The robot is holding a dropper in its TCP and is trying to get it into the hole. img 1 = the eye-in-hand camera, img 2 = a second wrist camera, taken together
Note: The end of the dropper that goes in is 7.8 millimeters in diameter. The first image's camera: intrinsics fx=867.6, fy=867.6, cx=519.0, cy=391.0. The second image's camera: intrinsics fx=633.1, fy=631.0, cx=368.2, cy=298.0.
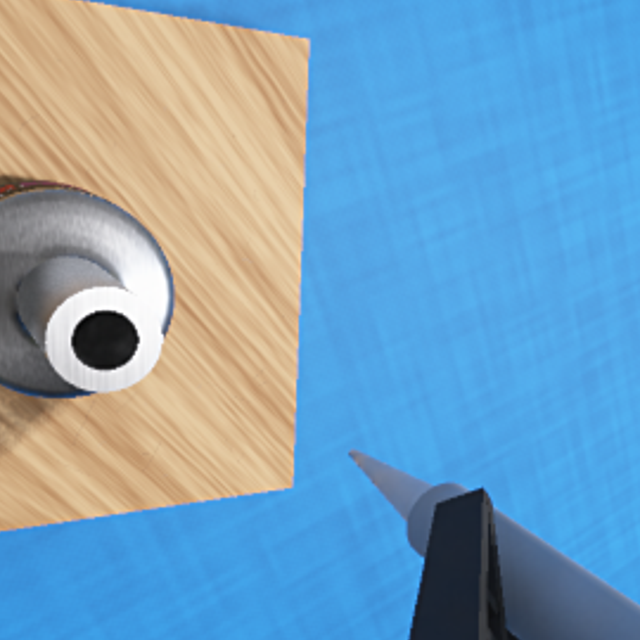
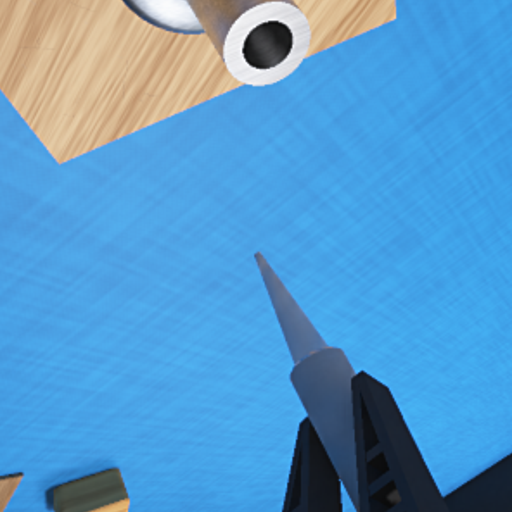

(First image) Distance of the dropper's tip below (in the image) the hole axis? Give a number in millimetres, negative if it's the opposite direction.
22.1
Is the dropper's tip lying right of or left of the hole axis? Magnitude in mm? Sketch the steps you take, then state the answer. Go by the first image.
Leading end at (352, 453), hole at (106, 340)
Gap along the axis ≈ 15.3 mm
Pushed straight in, it lands at (316, 425)
Its miss has a component of 197.1 px right
Scale that way ≈ 6.02 px/mm
Offset = 197.1 / 6.02 = 32.7 mm
Final answer: right, 32.7 mm
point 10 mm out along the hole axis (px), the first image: (121, 356)
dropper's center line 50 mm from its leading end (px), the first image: (526, 584)
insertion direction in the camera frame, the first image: [-0.59, -0.28, 0.76]
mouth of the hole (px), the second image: (268, 45)
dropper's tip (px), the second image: (257, 254)
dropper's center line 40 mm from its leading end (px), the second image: (342, 412)
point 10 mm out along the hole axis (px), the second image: (291, 80)
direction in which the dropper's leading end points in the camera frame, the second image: [-0.47, -0.77, 0.44]
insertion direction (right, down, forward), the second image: [-0.47, -0.77, 0.44]
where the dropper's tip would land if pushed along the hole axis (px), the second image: (230, 204)
